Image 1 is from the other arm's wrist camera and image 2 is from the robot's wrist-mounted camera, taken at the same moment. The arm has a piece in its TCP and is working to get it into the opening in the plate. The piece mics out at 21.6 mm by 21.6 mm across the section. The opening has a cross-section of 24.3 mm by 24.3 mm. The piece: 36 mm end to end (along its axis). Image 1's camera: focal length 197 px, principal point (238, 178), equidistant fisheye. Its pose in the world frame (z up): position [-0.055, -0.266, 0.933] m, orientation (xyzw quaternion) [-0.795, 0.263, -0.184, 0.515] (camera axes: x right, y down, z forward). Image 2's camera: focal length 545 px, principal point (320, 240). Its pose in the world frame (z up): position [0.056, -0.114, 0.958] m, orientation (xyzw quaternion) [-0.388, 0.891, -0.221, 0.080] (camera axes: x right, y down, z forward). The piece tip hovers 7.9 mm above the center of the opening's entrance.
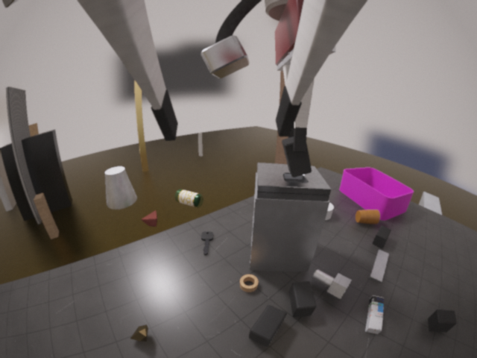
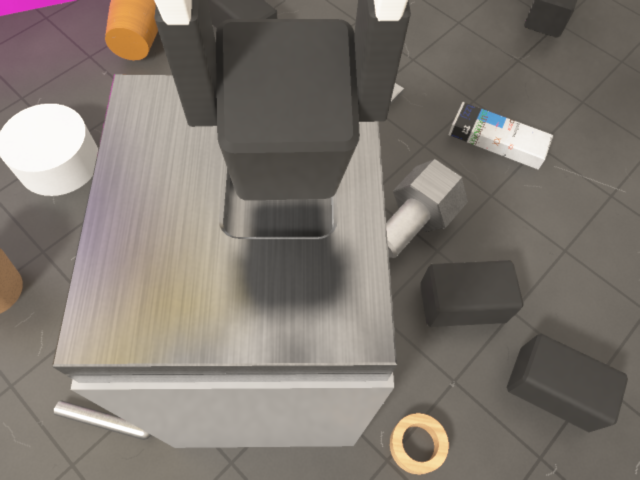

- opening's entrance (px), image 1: (295, 177)
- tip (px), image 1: (300, 171)
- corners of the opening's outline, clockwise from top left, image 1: (282, 172), (303, 173), (308, 182), (285, 181)
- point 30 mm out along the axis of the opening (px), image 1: (298, 150)
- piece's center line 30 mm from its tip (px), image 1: (294, 144)
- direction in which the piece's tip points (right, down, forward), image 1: [0.31, 0.87, 0.39]
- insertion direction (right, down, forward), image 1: [-0.02, 0.92, 0.40]
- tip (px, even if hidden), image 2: (285, 152)
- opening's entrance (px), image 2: (279, 187)
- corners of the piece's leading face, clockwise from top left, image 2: (239, 110), (327, 109), (331, 194), (241, 196)
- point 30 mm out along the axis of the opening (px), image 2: (272, 95)
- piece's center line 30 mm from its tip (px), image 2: (287, 95)
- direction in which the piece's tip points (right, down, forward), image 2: [-0.07, 0.14, 0.99]
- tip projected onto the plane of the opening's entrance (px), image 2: (286, 172)
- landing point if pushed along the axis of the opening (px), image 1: (299, 178)
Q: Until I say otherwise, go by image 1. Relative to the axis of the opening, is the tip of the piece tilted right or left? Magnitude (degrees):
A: right, 18°
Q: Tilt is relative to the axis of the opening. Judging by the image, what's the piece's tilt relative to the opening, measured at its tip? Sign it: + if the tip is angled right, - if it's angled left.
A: 18°
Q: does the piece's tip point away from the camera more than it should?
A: yes
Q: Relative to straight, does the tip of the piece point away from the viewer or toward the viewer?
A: away
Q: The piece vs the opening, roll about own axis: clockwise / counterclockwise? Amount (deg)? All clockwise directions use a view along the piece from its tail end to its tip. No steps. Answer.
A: counterclockwise, 3°
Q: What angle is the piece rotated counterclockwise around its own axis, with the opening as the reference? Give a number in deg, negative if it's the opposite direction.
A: 3
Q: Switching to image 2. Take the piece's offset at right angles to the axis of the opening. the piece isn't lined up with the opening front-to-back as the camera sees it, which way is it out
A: back, away from the camera
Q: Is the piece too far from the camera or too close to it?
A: Too far from the camera, by 4 mm.
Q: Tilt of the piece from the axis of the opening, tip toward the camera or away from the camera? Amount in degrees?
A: away, 19°
